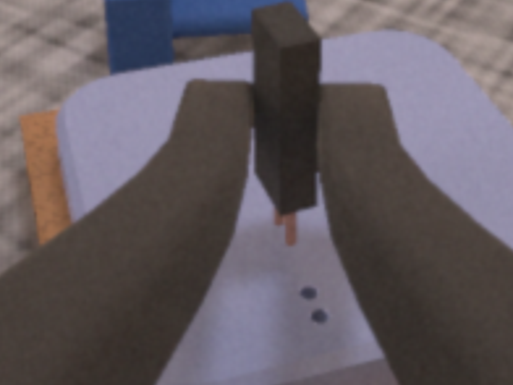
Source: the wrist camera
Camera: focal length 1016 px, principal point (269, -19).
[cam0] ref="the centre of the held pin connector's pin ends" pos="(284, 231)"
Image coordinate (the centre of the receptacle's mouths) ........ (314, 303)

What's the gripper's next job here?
Twist the held pin connector 4 degrees clockwise, as seen from its back end. Move the held pin connector 3.6 mm right and 9.0 mm toward the camera. Then push it straight in.
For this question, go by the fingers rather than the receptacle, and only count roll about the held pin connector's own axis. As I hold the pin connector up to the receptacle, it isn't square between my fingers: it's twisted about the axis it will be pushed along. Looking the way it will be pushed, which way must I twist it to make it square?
Clockwise
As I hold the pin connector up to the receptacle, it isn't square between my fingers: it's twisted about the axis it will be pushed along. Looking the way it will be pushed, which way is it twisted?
Counterclockwise
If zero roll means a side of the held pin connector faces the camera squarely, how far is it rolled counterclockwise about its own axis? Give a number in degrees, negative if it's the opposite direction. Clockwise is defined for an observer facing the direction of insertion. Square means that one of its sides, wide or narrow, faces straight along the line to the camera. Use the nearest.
23
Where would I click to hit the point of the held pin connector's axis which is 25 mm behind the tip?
(285, 51)
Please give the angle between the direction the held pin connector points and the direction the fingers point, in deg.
73 degrees
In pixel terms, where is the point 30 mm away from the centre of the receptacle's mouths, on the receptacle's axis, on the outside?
(324, 77)
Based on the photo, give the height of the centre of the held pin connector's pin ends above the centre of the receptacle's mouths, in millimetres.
1.7 mm
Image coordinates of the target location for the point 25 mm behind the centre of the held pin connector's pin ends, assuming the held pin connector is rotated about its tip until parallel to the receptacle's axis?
(289, 51)
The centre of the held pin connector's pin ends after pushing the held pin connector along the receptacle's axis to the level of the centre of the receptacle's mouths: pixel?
(284, 242)
